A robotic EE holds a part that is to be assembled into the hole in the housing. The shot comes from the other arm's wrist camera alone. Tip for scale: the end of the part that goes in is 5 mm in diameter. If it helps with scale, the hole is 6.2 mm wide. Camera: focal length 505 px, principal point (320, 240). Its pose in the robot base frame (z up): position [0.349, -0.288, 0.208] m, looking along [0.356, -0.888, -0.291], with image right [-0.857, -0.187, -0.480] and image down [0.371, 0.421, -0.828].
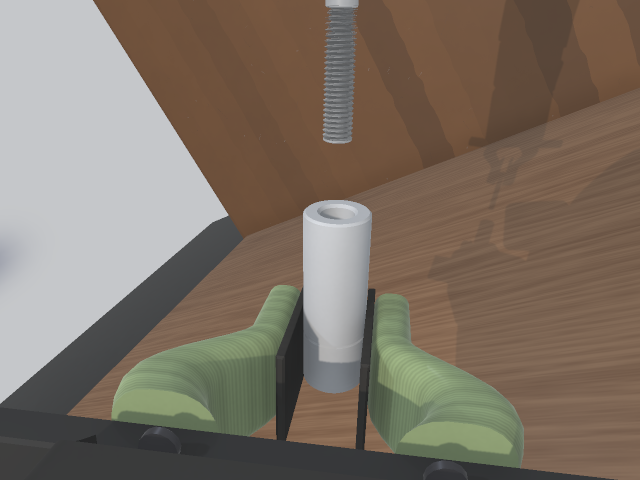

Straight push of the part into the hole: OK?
Yes. It's lined up and straight, so guide it straight in.
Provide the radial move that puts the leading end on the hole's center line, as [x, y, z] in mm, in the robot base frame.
[-0.3, -0.1, -0.2]
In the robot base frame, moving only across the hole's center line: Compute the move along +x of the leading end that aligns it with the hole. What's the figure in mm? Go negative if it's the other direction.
0
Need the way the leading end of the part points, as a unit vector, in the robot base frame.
[0.50, 0.00, -0.86]
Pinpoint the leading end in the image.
(337, 140)
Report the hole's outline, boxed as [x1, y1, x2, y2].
[320, 204, 355, 218]
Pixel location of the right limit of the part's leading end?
(351, 140)
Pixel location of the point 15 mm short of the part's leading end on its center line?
(340, 42)
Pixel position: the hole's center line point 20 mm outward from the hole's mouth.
(340, 94)
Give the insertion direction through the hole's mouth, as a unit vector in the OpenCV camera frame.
[-0.01, 0.90, 0.43]
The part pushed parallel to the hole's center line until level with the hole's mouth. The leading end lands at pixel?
(335, 211)
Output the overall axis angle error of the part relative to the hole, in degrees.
0°
